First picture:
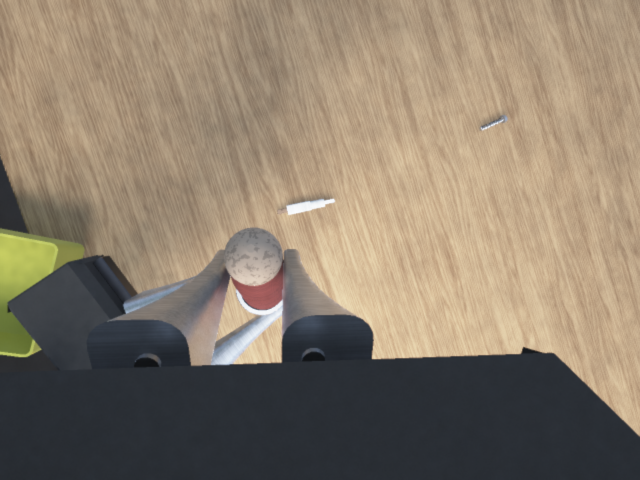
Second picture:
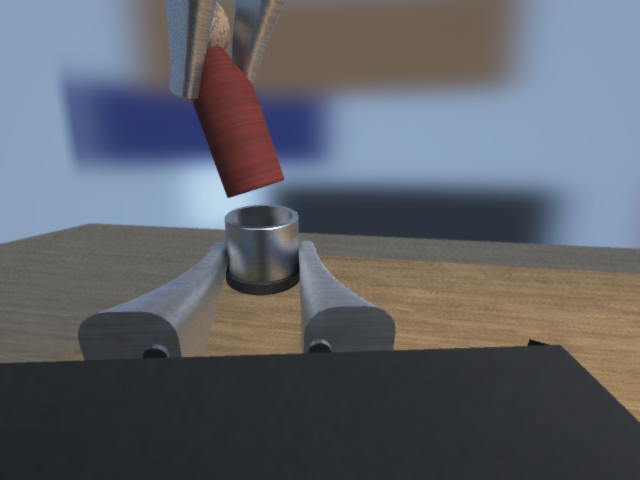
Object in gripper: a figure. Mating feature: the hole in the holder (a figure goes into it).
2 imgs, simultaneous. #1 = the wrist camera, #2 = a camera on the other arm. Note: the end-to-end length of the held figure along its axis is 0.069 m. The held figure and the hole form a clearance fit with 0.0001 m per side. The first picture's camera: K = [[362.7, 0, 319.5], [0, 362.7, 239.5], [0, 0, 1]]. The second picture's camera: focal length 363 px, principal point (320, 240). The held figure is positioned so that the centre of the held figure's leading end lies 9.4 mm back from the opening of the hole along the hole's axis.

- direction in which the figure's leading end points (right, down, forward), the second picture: [0.30, 0.94, 0.18]
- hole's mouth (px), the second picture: (261, 215)

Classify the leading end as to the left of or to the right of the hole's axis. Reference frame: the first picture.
right

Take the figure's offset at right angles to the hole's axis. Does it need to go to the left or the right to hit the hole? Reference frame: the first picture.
left
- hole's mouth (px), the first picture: (262, 289)
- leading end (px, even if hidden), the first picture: (263, 287)
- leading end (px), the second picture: (256, 189)

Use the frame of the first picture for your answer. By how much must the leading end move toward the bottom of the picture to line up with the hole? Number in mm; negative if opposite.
3
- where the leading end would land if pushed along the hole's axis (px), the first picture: (265, 283)

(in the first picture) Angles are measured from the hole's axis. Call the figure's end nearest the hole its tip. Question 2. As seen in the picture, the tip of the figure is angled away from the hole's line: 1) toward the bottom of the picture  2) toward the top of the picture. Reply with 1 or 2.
1

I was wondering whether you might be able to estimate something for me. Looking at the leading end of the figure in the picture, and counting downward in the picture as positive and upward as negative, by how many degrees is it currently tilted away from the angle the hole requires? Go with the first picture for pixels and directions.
+23°
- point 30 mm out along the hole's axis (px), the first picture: (255, 304)
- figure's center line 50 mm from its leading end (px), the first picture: (255, 262)
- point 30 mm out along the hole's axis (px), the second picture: (258, 134)
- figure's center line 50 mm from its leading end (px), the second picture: (209, 53)
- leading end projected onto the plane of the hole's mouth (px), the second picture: (257, 212)

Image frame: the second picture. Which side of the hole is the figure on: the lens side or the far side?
the far side
